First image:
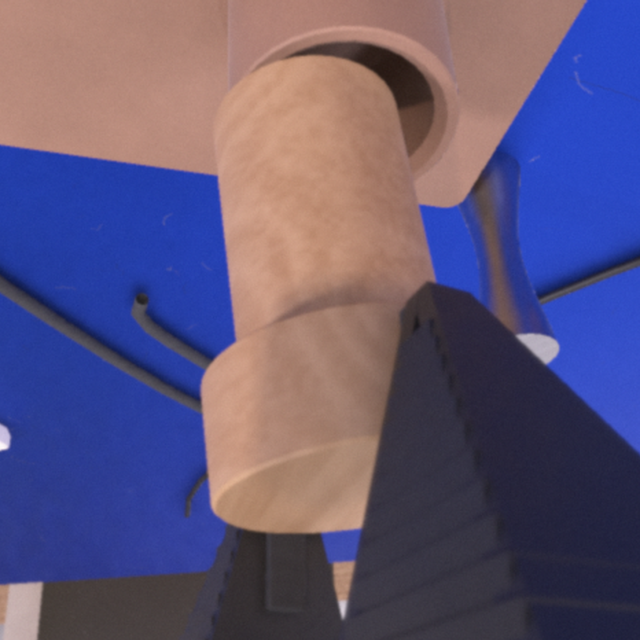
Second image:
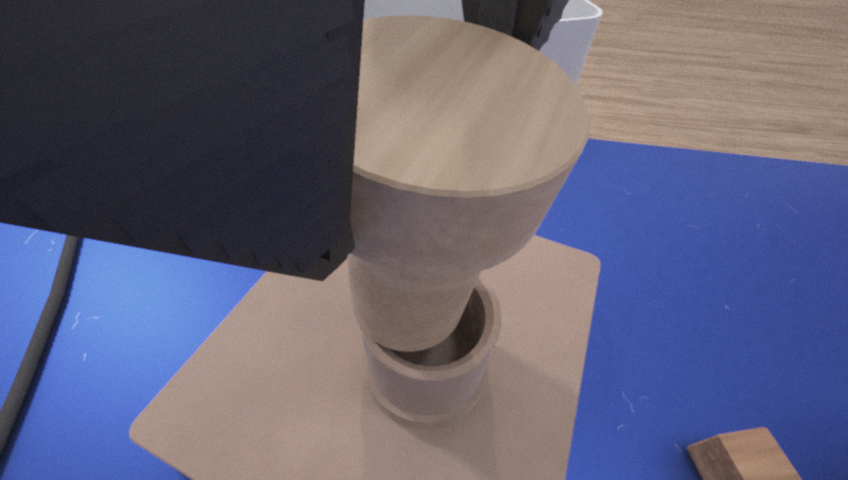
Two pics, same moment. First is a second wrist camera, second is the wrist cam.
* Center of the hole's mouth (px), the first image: [344, 128]
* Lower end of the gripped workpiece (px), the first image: [306, 129]
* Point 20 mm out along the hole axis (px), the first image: [353, 220]
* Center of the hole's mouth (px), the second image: [430, 308]
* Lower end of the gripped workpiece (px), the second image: [407, 296]
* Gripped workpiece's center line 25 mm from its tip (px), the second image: [416, 245]
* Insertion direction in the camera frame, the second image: [-0.03, 0.64, 0.77]
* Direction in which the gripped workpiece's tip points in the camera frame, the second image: [-0.11, 0.59, 0.80]
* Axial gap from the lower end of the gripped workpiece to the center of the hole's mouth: 1.7 mm
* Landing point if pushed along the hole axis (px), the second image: [407, 299]
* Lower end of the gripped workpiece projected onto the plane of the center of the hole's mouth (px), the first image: [305, 122]
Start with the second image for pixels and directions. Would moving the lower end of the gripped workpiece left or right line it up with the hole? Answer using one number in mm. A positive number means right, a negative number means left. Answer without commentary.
6.5
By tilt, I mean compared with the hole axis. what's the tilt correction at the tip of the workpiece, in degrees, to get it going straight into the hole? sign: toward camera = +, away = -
+3°
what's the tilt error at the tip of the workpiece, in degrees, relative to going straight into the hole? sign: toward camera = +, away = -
-3°
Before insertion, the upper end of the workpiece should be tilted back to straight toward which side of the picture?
Left
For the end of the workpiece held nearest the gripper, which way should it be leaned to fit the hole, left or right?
left
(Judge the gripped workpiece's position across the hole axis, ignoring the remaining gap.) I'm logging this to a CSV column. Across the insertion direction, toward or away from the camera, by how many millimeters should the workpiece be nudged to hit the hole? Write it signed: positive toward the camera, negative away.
2.4
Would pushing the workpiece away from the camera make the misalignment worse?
Yes
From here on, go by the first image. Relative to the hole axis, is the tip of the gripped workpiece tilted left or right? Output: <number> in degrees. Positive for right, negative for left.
-5
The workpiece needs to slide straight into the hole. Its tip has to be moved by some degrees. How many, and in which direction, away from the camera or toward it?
3 degrees, away from the camera.
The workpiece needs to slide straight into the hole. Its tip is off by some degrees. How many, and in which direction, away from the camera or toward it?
3 degrees, toward the camera.
